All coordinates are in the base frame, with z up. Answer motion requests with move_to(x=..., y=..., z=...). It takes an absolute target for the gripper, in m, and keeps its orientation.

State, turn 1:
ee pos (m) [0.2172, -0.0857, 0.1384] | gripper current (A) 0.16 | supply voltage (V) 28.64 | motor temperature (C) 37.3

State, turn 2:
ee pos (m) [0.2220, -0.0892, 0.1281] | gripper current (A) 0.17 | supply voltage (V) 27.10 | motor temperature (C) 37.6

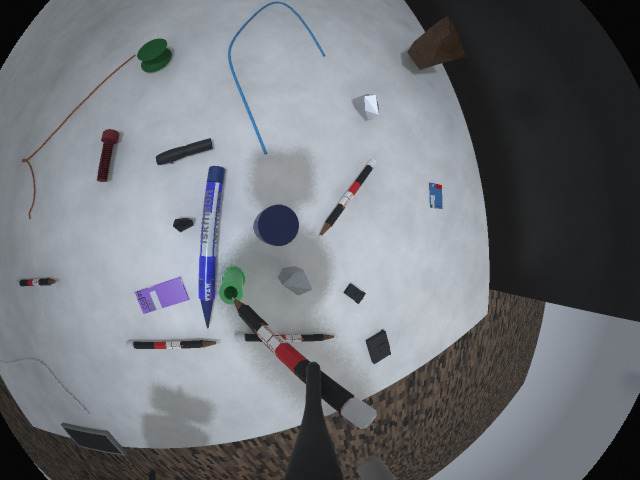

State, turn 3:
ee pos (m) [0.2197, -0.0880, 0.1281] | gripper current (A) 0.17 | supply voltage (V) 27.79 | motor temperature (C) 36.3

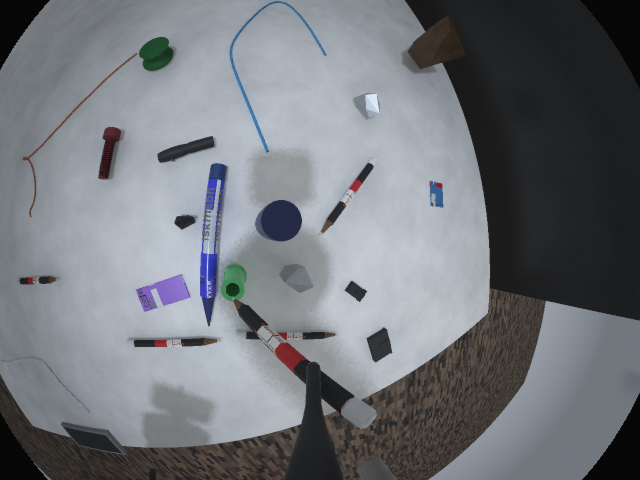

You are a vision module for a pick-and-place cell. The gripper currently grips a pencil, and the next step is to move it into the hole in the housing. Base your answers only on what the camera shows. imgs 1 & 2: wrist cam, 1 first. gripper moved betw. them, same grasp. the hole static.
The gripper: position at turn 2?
[0.2220, -0.0892, 0.1281]
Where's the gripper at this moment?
[0.2197, -0.0880, 0.1281]
